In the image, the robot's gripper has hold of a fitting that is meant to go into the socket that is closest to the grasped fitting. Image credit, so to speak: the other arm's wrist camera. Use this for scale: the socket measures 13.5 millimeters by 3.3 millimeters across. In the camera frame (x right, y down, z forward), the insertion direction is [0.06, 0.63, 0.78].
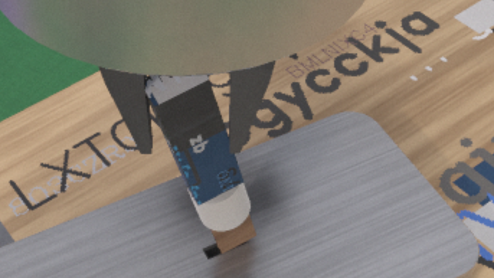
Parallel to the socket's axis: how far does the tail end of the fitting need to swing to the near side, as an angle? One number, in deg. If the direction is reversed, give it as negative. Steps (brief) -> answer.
If it were straight, the fitting would be seen about 35° from end-on
It's seen about 34° from end-on
Its tail end leans 35 - 34 = 1° to the near side, so its bottom points to the far side
Answer: -1
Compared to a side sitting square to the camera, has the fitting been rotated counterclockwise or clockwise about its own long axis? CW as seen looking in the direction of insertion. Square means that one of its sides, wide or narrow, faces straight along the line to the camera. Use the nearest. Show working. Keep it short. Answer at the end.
Across its bottom, its midline runs from [221, 250] to [254, 233]
Square to the camera, that would run from [220, 248] to [255, 234]
So it's rolled about 7° counterclockwise
Answer: Counterclockwise
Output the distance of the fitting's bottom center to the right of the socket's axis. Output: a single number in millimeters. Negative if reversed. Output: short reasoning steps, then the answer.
Bottom at [237, 241], socket at [225, 245]
Gap along the axis ≈ 1.2 mm
Pushed straight in, it lands at [237, 243]
Its miss has a component of 12.6 px right
Scale that way ≈ 3.0 px/mm
Offset = 12.6 / 3.0 = 4.2 mm
Answer: 4.2
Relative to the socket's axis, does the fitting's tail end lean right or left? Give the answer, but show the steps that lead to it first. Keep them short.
Bottom at [237, 241]
50 mm back along its center line: [200, 148]
If it were straight, that would be at [228, 139]
The difference has a component of 28.2 px left
At about 3.55 px/mm, that's 28.2 / 3.55 = 7.9 mm
Its tail end leans asin(7.9 / 50) = 9° that way, so its bottom points right
Answer: Left
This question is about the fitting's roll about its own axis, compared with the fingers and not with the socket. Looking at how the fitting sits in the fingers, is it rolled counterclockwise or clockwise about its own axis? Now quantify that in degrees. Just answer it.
24° counterclockwise
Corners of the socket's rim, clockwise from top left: [205, 249], [241, 234], [245, 241], [209, 257]
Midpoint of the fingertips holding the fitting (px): [190, 147]
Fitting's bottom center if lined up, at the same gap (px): [225, 243]
